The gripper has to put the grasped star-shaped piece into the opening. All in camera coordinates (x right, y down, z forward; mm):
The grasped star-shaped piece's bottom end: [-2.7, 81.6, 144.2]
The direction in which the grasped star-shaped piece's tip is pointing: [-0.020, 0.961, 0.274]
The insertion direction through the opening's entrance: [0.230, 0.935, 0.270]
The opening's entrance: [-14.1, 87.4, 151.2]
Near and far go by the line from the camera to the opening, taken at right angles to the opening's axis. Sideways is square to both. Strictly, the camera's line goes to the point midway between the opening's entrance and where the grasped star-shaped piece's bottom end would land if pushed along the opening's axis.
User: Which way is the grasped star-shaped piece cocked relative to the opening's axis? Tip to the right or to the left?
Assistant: Left
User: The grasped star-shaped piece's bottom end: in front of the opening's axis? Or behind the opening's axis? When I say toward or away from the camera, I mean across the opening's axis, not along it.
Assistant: In front
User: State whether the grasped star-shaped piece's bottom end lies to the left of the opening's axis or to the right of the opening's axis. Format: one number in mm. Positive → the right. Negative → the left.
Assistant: 10.8
